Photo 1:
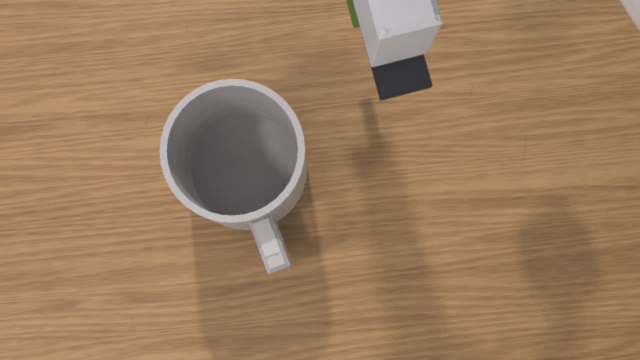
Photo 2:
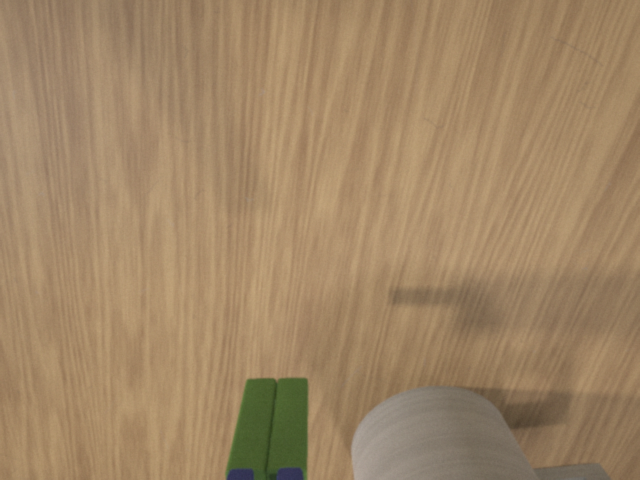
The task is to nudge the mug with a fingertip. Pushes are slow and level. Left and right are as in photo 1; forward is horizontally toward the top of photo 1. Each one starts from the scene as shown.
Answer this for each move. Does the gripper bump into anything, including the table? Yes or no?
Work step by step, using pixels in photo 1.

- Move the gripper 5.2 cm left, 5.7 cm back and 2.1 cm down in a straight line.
Path of the gripper's tip: [356, 13] to [263, 122]
Height above the table: 5.0 cm to 2.9 cm
After 5.9 cm, a finger hits the mug at [278, 95].
Answer: Yes

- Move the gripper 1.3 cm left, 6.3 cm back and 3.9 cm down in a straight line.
Path of the gripper's tip: [356, 13] to [330, 137]
Height above the table: 5.0 cm to 1.1 cm
Nothing is in the way.
Answer: No

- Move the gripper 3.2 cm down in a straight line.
Path of the gripper's tip: [356, 13] to [353, 30]
Height above the table: 5.0 cm to 1.8 cm
Nothing is in the way.
Answer: No
